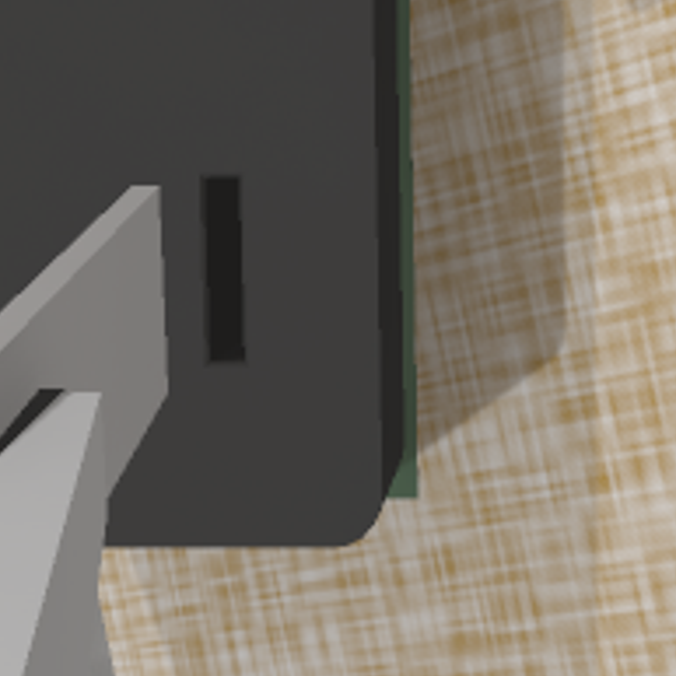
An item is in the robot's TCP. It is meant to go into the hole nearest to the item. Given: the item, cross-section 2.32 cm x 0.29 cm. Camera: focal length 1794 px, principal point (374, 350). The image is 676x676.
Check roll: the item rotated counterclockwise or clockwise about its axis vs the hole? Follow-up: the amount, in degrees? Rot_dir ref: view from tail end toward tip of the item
1° clockwise

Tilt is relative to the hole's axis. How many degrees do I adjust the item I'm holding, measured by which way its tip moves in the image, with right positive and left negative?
2°

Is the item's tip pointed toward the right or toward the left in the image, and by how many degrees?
Toward the left, 2°

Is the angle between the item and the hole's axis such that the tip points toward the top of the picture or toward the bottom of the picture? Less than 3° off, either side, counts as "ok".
up

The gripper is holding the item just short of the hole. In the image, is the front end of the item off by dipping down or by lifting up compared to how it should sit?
up
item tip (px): (150, 290)
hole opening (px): (223, 270)
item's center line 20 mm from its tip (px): (115, 337)
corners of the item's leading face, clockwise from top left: (132, 185), (159, 185), (168, 392), (142, 391)
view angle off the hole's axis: 10°

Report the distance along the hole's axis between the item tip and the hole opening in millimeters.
Unclear from nearly end-on: about 33 to 58 mm. A look from the side would settle it.
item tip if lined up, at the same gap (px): (154, 298)
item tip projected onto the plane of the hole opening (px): (220, 264)
